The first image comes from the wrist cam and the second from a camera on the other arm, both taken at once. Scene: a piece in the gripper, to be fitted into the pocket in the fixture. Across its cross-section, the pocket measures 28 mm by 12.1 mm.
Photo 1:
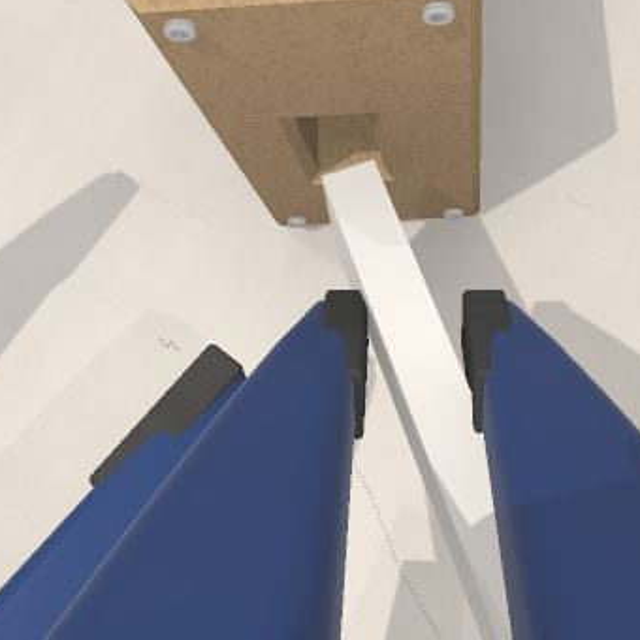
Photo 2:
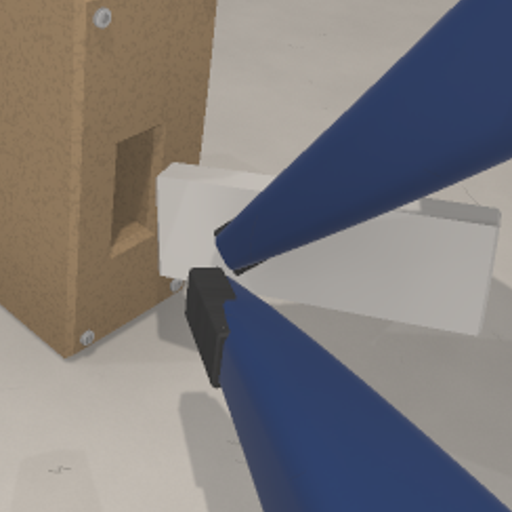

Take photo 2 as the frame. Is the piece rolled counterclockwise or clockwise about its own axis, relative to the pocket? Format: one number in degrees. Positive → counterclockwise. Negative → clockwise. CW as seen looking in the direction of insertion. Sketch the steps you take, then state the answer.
Across its tip, its midline runs from [162, 171] to [165, 263]
Matched to the pocket, that would run from [160, 173] to [166, 261]
So it's rolled about 5° clockwise
Answer: -5

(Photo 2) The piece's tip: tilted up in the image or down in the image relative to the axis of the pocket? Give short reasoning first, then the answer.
Tip at [164, 218]
50 mm back along its center line: [379, 254]
If it were straight, that would be at [341, 331]
The difference has a component of 86.2 px up in the image
At about 4.93 px/mm, that's 86.2 / 4.93 = 17.5 mm
Its back end leans asin(17.5 / 50) = 20° that way, so its tip points down in the image
Answer: down

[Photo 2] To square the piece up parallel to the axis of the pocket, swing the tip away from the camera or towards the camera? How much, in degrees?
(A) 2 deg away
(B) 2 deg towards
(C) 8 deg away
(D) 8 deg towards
C

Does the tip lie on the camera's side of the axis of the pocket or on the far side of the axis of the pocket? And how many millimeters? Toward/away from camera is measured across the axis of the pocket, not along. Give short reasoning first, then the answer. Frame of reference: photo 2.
Photo 2: tip at [164, 218], pocket at [137, 191]
Photo 1: tip at [352, 202], pocket at [341, 152]
Let g be the gap along the axis, d the offset away from photo 2's camera, and s the offset downward in photo 2
s ≈ 2.0 mm
In photo 2 it looks 8.4 mm out along the axis: 0.83 g + 0.56 d = 8.4
In photo 1 it looks 1.7 mm across the axis (right is positive): 0.82 d - 0.57 s = 1.7
Solving: g = 7.8 mm, d = 3.5 mm
Answer: far side, 3.5 mm
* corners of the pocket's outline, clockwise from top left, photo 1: [290, 122], [368, 117], [384, 177], [318, 181]
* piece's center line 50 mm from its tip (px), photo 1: [462, 483]
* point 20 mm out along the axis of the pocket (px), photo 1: [342, 267]
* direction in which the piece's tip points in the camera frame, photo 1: [-0.34, -0.81, 0.48]
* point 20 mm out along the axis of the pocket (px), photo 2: [202, 231]
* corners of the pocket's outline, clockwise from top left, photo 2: [122, 147], [160, 130], [151, 231], [115, 250]
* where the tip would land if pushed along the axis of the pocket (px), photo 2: [140, 203]
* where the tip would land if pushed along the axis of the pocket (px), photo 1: [351, 159]
